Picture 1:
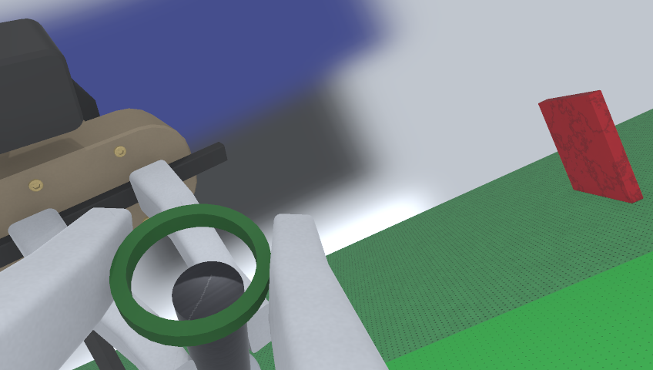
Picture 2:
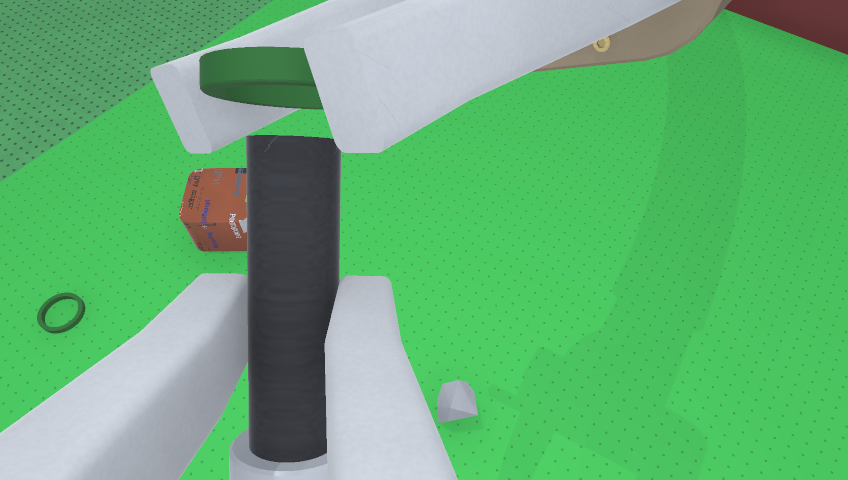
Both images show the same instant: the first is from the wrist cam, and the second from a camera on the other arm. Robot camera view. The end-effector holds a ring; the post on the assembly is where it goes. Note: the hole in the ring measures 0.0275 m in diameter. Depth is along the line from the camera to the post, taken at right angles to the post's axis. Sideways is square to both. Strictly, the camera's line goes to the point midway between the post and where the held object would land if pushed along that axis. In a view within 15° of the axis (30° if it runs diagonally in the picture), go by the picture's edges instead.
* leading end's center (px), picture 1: (195, 274)
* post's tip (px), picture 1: (208, 290)
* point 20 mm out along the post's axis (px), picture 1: (198, 239)
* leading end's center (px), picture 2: (302, 97)
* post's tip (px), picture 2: (294, 138)
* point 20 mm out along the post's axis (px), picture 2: (294, 23)
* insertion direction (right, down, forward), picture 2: [-0.03, 0.99, 0.13]
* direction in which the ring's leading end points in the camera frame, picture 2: [-0.03, 0.99, 0.12]
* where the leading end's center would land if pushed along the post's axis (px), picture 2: (302, 138)
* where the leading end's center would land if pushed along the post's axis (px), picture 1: (199, 290)
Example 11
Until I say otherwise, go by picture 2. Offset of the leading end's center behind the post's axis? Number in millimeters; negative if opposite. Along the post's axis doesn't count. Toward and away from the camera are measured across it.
-1.5
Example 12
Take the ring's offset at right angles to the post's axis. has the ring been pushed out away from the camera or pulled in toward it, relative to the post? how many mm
pulled in toward the camera, 1.5 mm
